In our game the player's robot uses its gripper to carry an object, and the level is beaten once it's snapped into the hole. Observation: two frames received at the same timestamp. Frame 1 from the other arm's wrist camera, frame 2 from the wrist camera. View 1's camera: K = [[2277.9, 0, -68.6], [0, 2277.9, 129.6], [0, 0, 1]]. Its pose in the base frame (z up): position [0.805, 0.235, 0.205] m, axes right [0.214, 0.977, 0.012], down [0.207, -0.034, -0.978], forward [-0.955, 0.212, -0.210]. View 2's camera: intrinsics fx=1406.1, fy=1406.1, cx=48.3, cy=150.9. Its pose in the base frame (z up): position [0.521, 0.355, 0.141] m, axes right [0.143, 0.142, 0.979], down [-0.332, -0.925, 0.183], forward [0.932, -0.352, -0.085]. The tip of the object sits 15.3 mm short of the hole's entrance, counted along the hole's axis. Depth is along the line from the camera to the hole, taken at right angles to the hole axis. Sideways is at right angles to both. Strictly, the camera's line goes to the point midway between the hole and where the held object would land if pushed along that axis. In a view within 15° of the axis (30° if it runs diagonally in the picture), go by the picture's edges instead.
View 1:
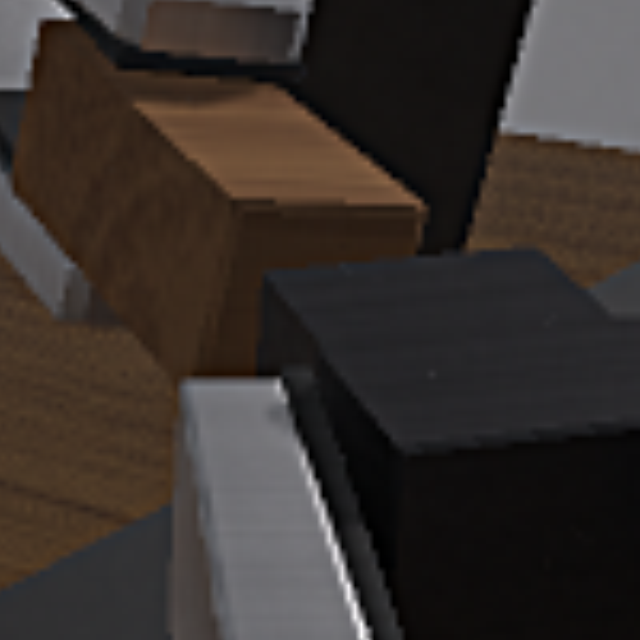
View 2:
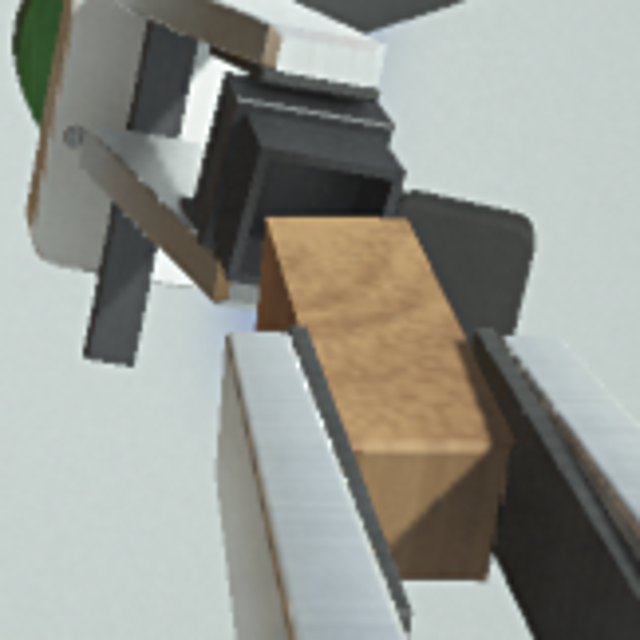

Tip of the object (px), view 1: [311, 306]
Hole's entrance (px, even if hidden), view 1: [389, 387]
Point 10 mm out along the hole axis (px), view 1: [330, 317]
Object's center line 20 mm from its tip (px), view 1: [196, 194]
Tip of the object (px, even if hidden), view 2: [327, 275]
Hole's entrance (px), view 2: [315, 227]
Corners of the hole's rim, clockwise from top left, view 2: [268, 158], [393, 180], [359, 294], [238, 273]
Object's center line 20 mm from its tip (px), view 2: [366, 382]
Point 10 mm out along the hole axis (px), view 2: [332, 263]
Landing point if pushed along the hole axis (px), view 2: [301, 218]
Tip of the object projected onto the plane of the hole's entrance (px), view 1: [399, 413]
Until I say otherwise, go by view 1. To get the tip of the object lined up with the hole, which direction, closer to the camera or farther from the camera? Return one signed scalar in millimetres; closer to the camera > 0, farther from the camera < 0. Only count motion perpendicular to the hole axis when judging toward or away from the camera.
2.0
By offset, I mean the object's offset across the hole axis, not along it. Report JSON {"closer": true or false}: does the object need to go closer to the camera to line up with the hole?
{"closer": true}
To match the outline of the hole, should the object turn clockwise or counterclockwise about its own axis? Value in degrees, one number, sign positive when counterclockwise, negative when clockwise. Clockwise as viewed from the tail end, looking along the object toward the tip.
-9.9
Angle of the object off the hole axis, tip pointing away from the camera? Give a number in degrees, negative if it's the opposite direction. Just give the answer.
3.3
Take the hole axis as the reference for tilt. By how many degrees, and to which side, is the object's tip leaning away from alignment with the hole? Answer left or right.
3.8 degrees, right
